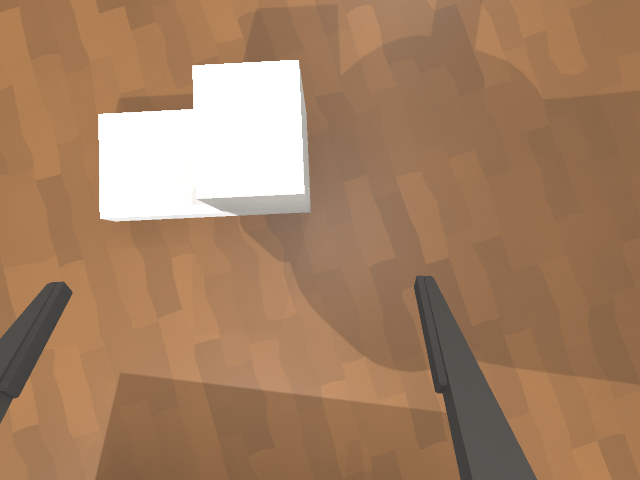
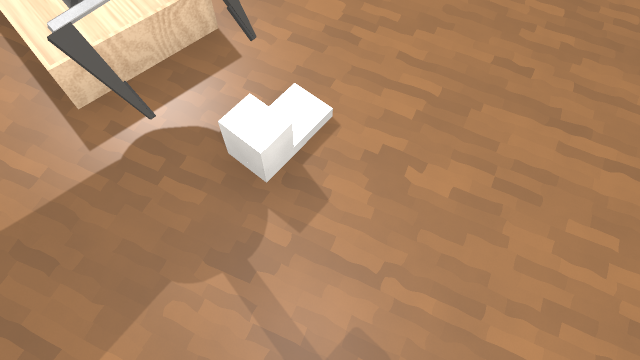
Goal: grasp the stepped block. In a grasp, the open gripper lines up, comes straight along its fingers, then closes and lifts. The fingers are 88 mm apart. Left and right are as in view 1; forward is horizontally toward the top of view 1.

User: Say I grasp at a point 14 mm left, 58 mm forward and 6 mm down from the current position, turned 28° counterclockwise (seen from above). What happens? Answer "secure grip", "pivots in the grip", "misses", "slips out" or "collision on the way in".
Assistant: misses
